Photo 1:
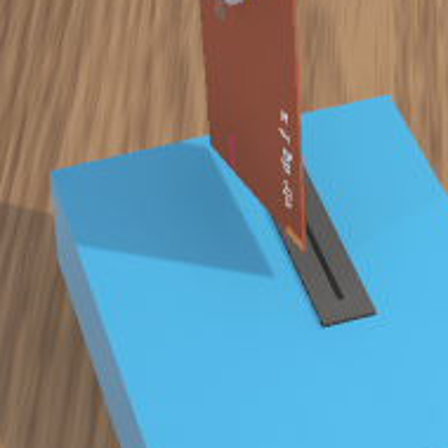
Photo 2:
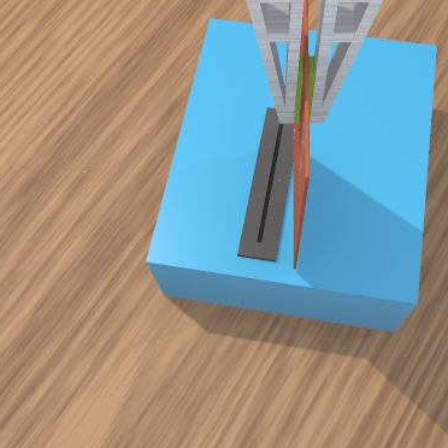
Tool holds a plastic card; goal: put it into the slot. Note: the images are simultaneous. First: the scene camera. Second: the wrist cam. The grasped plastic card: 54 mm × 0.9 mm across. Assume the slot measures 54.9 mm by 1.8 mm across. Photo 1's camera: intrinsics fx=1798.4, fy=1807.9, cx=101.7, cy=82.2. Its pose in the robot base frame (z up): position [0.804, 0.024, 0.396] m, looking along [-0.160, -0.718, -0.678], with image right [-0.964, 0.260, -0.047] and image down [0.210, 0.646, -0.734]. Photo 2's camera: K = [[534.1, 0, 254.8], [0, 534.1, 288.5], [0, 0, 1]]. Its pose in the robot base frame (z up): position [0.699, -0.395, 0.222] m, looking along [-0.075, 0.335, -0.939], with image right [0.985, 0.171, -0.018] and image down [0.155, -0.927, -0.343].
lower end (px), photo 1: (255, 195)
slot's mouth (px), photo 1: (304, 224)
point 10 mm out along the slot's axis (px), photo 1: (305, 198)
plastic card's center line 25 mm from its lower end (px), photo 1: (251, 119)
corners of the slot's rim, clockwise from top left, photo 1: (268, 156), (275, 155), (343, 297), (337, 298)
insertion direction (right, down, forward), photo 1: [0.05, 0.73, 0.68]
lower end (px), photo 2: (294, 199)
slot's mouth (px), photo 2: (271, 179)
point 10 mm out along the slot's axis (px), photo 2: (271, 165)
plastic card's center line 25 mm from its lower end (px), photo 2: (296, 172)
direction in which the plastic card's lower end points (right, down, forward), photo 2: [0.04, 0.19, 0.98]
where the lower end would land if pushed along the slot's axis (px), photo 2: (293, 205)
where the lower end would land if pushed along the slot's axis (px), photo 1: (255, 207)
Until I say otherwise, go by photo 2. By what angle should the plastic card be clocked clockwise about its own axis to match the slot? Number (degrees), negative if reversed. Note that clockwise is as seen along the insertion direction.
9
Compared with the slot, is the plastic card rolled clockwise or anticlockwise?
anticlockwise
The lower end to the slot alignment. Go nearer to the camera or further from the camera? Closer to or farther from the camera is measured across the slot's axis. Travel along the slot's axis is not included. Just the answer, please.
further
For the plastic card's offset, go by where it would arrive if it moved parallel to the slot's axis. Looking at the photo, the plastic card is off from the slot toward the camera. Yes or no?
Yes
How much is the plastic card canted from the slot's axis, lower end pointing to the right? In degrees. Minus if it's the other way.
1
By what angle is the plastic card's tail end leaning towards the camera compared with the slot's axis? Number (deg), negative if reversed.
9
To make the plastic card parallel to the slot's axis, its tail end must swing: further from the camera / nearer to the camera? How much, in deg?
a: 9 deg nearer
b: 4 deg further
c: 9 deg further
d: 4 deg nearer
c
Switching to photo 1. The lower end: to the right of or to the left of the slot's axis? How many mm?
13 mm left
